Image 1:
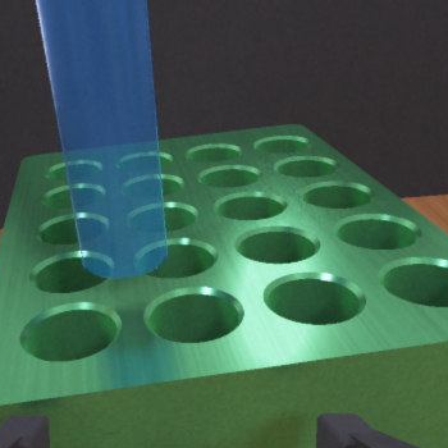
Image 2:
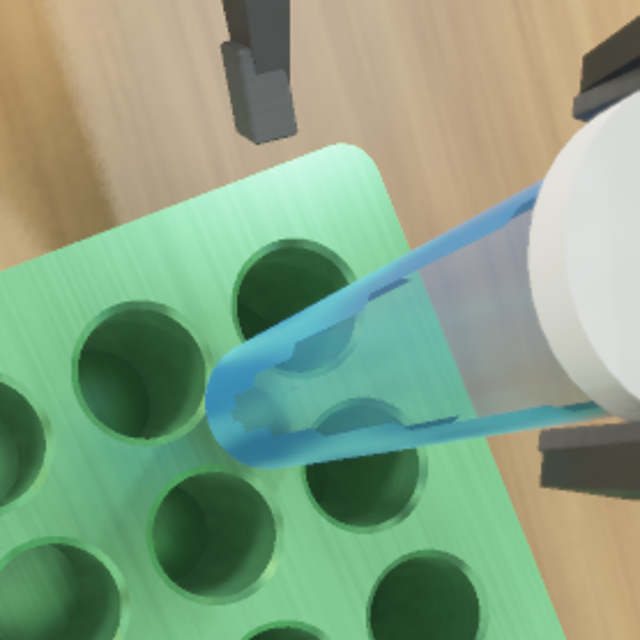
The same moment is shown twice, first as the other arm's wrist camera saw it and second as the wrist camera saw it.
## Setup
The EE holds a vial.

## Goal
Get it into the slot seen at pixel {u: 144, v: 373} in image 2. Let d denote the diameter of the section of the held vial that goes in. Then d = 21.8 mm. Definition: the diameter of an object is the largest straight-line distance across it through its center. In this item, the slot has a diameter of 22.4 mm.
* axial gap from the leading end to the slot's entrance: 10.5 mm
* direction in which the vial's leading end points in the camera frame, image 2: [-0.33, -0.04, 0.94]

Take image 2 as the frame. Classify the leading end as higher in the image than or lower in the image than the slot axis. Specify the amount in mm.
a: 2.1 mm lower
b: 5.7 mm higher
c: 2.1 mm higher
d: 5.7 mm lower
d

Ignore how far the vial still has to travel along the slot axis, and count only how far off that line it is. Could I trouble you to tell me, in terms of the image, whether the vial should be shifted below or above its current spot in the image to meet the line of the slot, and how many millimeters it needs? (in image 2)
Above, 5.7 mm
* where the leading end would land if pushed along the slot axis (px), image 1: (129, 294)

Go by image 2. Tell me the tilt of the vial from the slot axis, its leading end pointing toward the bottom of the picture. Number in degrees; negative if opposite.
0
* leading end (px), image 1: (125, 259)
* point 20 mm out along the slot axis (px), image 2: (166, 359)

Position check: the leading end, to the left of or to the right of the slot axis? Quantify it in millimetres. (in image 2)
18.9 mm right

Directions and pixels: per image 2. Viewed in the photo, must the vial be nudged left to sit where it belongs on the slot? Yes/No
Yes
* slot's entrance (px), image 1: (193, 313)
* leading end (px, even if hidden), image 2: (267, 404)
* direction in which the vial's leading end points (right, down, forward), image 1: [0.09, 0.84, 0.54]
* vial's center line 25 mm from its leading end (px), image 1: (113, 164)
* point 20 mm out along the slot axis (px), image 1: (189, 240)
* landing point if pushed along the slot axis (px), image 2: (251, 410)

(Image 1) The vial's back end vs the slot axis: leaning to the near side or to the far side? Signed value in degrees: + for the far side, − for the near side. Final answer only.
0

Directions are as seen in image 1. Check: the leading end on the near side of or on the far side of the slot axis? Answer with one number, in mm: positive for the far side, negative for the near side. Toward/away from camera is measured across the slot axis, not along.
11.8

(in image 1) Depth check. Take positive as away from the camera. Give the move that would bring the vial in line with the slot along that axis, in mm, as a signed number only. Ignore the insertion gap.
-11.8
